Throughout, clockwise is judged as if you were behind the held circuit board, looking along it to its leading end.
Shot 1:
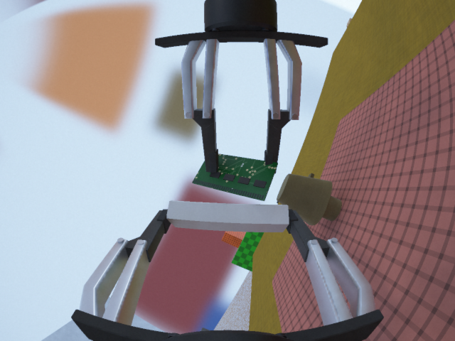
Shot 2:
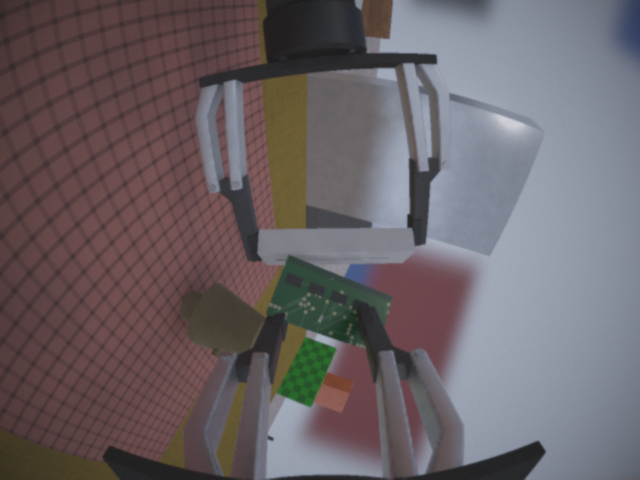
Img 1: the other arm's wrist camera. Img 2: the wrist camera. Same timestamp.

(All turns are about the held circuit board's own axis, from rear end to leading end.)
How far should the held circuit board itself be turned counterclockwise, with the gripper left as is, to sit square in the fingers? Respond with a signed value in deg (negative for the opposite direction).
16
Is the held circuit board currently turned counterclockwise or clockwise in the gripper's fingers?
clockwise
